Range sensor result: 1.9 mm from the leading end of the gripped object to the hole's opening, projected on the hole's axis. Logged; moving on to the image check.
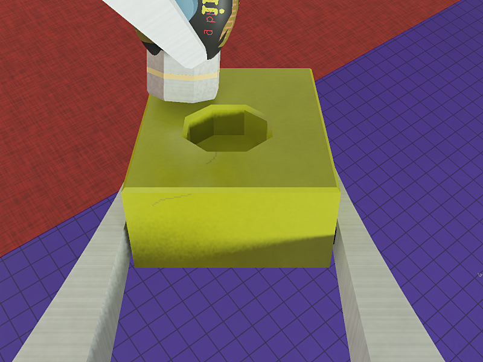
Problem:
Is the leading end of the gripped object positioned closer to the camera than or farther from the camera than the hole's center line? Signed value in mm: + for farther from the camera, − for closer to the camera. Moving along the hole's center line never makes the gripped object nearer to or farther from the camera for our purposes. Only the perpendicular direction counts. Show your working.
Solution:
Tip at (183, 92), hole at (227, 126)
Gap along the axis ≈ 1.9 mm
Pushed straight in, it lands at (184, 100)
Its miss has a component of 28.3 px farther from the camera
Scale that way ≈ 2.36 px/mm
Offset = 28.3 / 2.36 = 12.0 mm
So: 12.0
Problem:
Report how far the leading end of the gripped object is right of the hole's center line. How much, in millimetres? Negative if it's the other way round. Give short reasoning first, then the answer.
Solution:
Tip at (183, 92), hole at (227, 126)
Gap along the axis ≈ 1.9 mm
Pushed straight in, it lands at (184, 100)
Its miss has a component of 42.2 px left
Scale that way ≈ 4.65 px/mm
Offset = 42.2 / 4.65 = 9.1 mm
So: -9.1
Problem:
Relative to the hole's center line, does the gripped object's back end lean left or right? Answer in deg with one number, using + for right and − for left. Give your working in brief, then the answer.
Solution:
Tip at (183, 92)
10 mm back along its center line: (184, 47)
If it were straight, that would be at (180, 50)
The difference has a component of 4.1 px right
At about 4.74 px/mm, that's 4.1 / 4.74 = 0.9 mm
Its back end leans asin(0.9 / 10) = 5° that way, so its tip points left
So: 5
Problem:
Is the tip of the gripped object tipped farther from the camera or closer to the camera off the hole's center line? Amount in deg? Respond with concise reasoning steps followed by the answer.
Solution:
Tip at (183, 92)
10 mm back along its center line: (184, 47)
If it were straight, that would be at (180, 50)
The difference has a component of 4.0 px farther from the camera
At about 1.95 px/mm, that's 4.0 / 1.95 = 2.1 mm
Its back end leans asin(2.1 / 10) = 12° that way, so its tip points closer to the camera
So: 12 degrees closer
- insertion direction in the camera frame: [0.00, 0.79, 0.61]
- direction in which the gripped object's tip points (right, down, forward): [-0.07, 0.90, 0.43]
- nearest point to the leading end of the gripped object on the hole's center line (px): (227, 118)
